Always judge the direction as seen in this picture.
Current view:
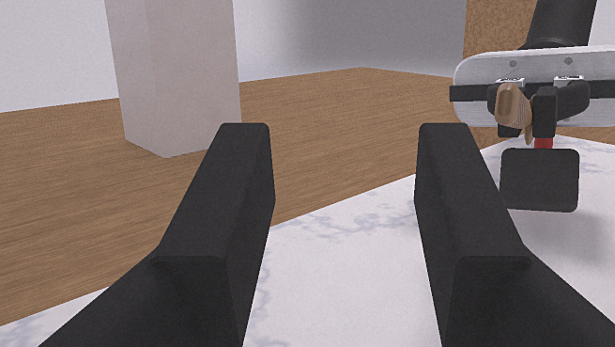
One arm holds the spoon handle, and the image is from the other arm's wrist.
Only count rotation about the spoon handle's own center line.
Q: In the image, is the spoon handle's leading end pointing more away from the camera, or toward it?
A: toward
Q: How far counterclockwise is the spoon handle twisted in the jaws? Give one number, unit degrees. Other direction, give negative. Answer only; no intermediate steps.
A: -6
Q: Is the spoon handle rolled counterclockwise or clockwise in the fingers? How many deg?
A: clockwise, 6 degrees
